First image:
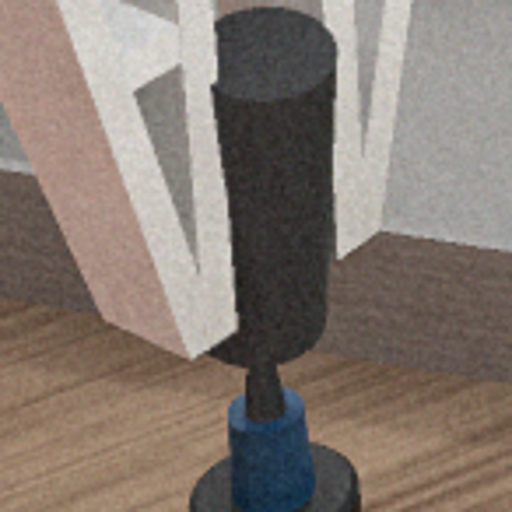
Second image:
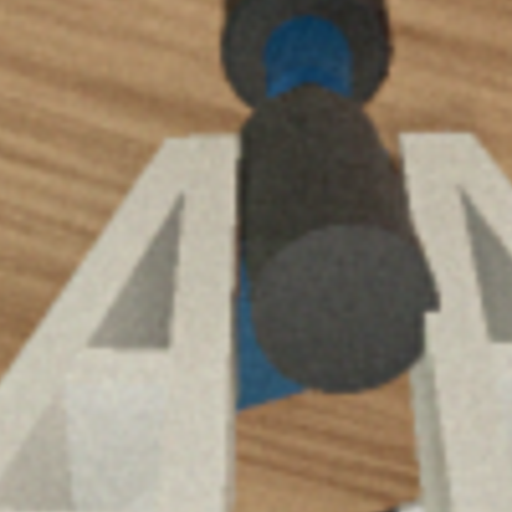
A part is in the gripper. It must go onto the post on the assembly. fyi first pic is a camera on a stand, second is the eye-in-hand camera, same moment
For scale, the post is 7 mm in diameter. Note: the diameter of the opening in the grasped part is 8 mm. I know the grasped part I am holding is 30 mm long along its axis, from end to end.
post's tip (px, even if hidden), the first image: (260, 355)
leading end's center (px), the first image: (259, 321)
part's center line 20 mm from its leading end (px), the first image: (263, 146)
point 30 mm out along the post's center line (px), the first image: (229, 52)
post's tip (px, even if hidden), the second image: (310, 135)
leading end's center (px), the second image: (307, 157)
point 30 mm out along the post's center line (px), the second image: (319, 364)
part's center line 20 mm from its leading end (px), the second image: (331, 251)
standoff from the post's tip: 3.4 mm
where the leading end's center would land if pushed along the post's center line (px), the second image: (306, 135)
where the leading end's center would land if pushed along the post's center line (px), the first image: (262, 354)

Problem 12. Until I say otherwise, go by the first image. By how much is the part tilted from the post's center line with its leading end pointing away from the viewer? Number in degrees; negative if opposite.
+11

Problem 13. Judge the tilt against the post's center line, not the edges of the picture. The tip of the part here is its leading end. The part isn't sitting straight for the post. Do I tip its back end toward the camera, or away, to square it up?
Away
